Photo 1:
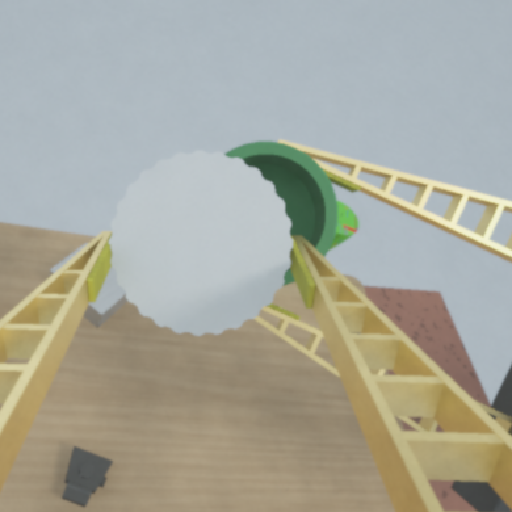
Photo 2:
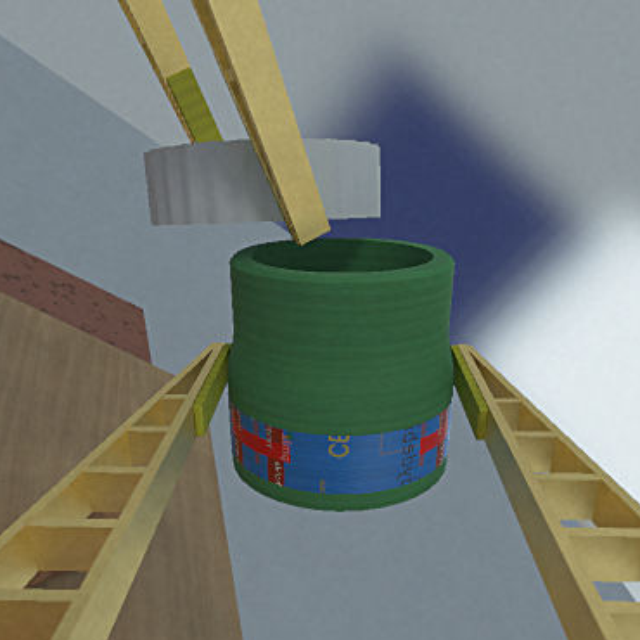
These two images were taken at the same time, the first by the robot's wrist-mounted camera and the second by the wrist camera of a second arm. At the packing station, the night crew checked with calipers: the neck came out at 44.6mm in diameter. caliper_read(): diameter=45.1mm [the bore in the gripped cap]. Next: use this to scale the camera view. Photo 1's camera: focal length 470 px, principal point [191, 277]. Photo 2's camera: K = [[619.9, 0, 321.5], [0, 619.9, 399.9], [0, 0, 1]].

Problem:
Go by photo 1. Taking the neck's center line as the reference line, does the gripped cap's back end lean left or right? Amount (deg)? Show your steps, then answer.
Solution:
Leading end at [204, 245]
10 mm back along its center line: [200, 244]
If it were straight, that would be at [204, 244]
The difference has a component of 4.5 px left
At about 3.68 px/mm, that's 4.5 / 3.68 = 1.2 mm
Its back end leans asin(1.2 / 10) = 7° that way, so its leading end points right
So: 7° left
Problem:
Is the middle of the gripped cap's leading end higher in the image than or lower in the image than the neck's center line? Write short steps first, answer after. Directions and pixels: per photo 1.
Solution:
Leading end at [204, 245], neck at [265, 214]
Gap along the axis ≈ 4.7 mm
Pushed straight on, it lands at [204, 246]
Its miss has a component of 31.2 px toward the bottom of the picture
Scale that way ≈ 3.31 px/mm
Offset = 31.2 / 3.31 = 9.4 mm
So: Lower
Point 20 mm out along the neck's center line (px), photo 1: [276, 207]
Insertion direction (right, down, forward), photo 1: [0.01, -0.04, 1.00]
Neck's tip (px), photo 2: [341, 253]
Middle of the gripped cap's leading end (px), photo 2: [267, 220]
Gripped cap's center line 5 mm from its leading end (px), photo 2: [265, 196]
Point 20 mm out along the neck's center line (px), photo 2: [342, 146]
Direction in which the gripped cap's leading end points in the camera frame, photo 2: [0.04, 0.96, 0.29]
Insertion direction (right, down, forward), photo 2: [0.00, 0.92, 0.40]
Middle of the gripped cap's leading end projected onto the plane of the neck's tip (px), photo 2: [268, 243]
